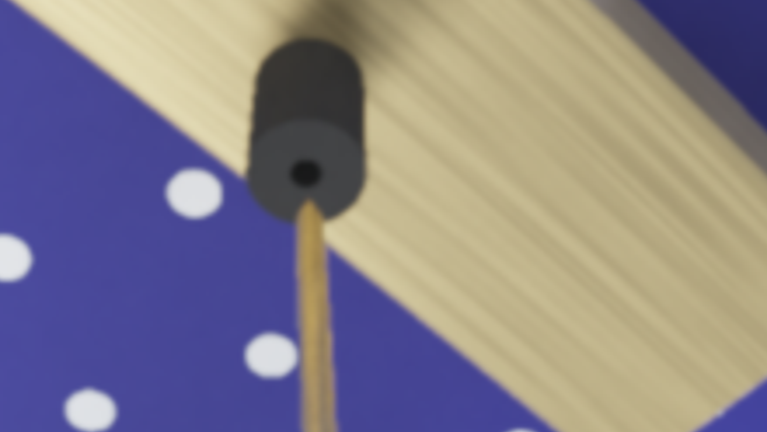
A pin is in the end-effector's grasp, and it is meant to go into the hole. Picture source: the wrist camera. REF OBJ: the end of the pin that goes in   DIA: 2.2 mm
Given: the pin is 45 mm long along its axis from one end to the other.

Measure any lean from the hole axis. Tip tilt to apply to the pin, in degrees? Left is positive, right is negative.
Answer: -2°
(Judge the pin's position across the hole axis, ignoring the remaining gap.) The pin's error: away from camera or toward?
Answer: Toward the camera.
